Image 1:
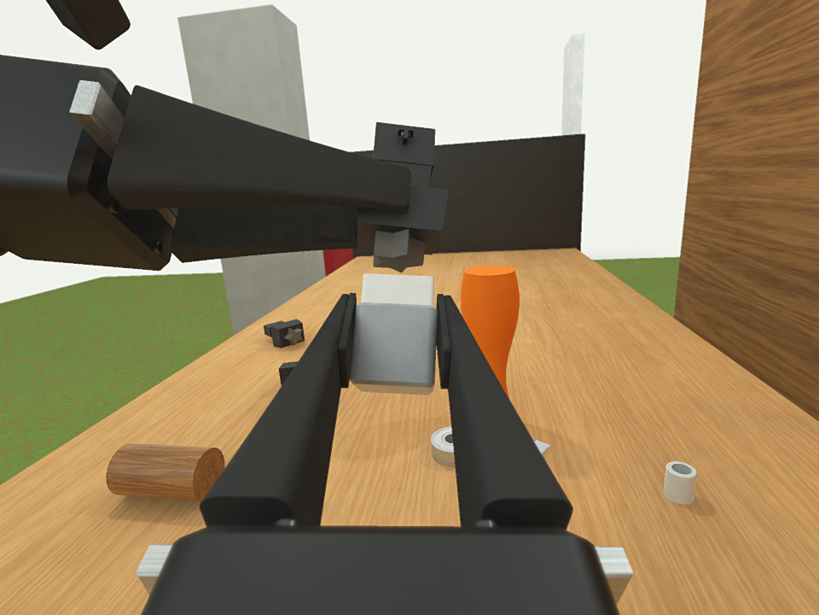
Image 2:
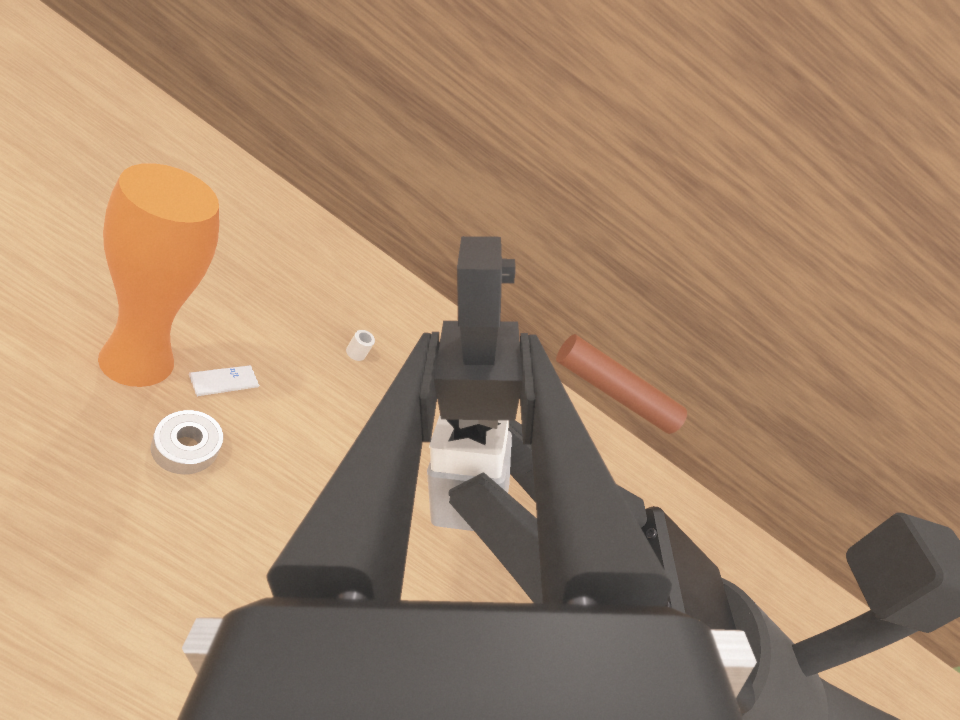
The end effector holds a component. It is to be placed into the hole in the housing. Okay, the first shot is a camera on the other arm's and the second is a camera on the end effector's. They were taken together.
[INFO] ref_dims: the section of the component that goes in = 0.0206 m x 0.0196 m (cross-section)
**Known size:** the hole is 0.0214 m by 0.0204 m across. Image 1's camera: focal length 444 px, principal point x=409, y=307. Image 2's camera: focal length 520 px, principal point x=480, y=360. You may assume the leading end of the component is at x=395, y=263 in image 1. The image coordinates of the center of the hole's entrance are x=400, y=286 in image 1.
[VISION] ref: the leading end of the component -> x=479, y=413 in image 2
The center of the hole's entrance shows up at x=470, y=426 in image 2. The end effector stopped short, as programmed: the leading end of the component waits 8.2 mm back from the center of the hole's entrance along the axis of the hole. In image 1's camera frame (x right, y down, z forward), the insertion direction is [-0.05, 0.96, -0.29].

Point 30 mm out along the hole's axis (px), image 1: x=404, y=217
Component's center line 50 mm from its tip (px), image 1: x=403, y=152
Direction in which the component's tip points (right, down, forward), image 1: [-0.05, 0.96, -0.28]
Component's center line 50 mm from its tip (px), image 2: x=480, y=280
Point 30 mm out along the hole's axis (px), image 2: x=470, y=356
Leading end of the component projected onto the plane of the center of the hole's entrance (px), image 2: x=478, y=431
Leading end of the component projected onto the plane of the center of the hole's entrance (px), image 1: x=394, y=283
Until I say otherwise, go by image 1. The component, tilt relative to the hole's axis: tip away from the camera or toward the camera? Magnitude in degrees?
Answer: 0°
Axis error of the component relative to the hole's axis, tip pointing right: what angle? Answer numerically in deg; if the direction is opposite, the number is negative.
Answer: 0
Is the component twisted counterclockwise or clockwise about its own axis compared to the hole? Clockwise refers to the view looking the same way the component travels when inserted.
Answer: Counterclockwise
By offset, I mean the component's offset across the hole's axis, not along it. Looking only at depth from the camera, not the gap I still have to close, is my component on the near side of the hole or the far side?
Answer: It's on the near side.
